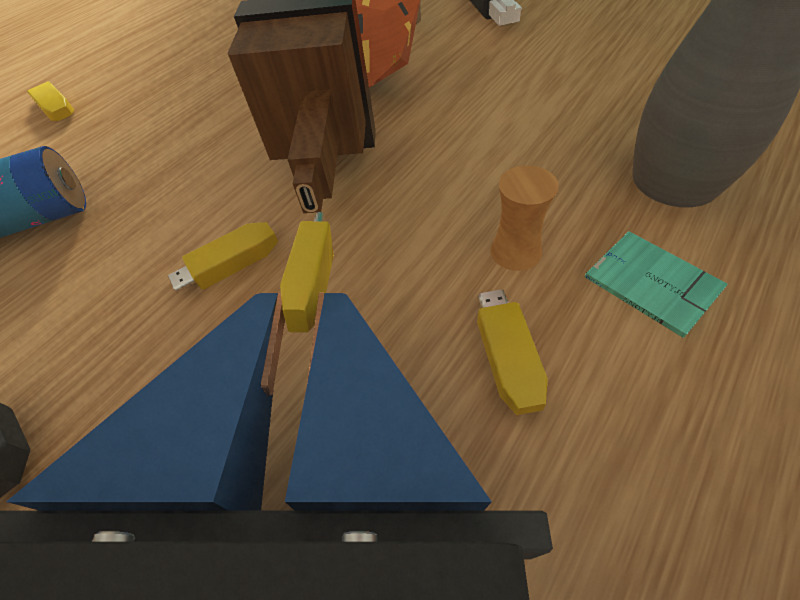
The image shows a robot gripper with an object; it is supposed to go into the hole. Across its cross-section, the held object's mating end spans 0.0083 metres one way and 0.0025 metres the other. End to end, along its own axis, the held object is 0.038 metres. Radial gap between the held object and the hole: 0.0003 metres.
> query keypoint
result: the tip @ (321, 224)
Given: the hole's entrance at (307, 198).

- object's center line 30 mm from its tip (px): (302, 297)
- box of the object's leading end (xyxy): [315, 211, 326, 236]
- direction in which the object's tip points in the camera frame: [0.02, -0.69, 0.72]
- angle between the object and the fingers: 12 degrees
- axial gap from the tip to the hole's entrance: 7.7 mm
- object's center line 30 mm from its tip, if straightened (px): (308, 313)
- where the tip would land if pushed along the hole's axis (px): (324, 205)
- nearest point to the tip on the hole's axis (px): (303, 217)
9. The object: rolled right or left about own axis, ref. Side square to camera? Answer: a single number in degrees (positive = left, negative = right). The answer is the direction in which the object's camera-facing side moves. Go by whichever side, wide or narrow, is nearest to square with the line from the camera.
19
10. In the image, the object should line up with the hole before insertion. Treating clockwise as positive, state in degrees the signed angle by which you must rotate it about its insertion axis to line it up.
-5°
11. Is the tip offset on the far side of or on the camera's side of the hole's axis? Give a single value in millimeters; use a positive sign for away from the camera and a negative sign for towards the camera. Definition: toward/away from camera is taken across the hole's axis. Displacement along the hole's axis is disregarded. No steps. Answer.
1.3
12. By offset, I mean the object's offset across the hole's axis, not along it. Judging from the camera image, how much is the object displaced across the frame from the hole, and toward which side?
5.0 mm toward the right
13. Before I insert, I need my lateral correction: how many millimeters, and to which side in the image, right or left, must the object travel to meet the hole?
5.0 mm, left
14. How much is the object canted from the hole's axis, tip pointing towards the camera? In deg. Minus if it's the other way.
-11
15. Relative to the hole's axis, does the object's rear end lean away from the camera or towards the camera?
towards
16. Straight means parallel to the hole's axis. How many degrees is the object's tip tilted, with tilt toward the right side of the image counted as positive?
4°
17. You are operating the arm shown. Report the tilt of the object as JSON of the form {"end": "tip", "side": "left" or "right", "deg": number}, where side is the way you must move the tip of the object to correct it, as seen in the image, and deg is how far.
{"end": "tip", "side": "left", "deg": 4}
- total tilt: 11 degrees
